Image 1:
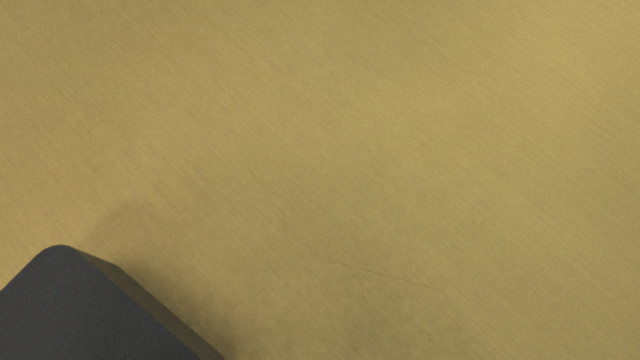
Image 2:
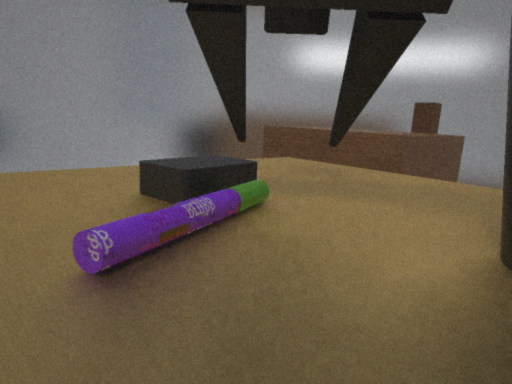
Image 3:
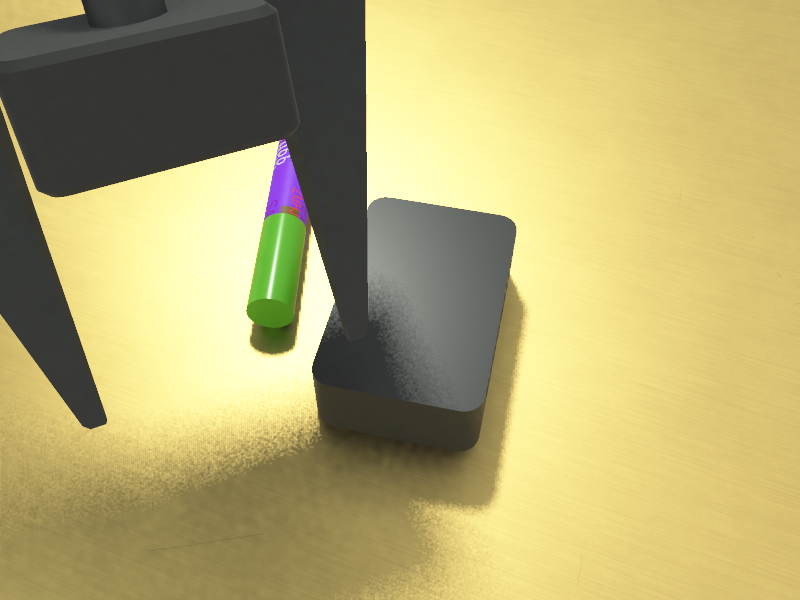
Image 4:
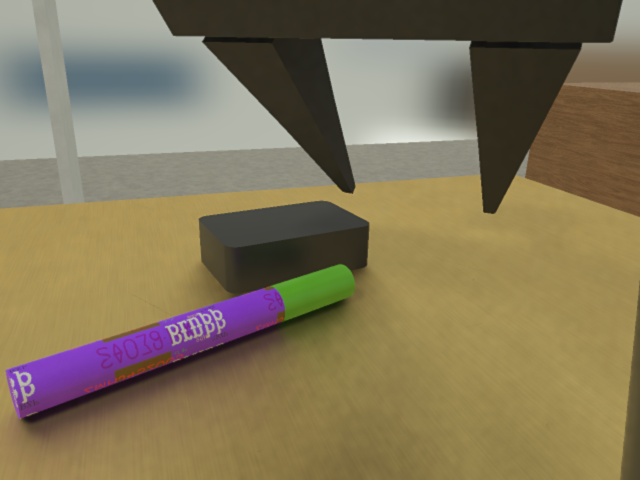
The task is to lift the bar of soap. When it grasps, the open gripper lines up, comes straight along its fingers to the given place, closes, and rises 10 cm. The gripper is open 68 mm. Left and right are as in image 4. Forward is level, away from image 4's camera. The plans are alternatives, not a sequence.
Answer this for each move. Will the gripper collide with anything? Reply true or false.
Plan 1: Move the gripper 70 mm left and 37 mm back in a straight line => false
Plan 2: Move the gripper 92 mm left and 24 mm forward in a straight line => false
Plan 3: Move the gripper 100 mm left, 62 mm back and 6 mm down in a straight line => false
